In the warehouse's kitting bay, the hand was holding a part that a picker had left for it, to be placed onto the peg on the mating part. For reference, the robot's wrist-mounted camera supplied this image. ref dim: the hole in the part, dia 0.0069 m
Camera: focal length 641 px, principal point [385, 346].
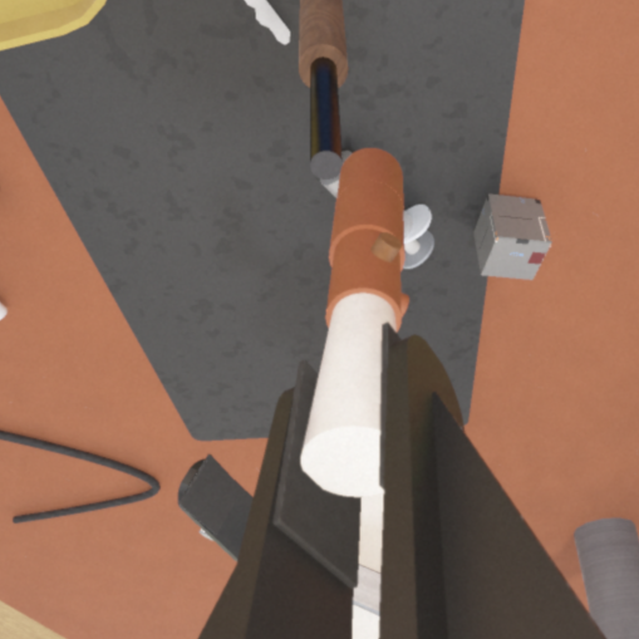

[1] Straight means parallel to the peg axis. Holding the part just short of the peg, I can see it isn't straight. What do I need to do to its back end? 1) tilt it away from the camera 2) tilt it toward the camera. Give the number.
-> 1
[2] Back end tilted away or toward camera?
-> toward
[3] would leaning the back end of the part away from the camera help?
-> yes
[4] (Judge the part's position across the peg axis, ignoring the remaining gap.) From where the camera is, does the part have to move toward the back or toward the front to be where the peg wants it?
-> back
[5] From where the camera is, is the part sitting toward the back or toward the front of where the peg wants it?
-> front
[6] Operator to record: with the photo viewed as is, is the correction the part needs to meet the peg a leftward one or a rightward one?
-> Leftward
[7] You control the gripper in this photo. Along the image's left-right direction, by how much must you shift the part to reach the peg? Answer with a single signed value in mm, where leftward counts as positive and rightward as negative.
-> +8.1 mm
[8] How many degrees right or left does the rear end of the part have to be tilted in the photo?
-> 5° right.
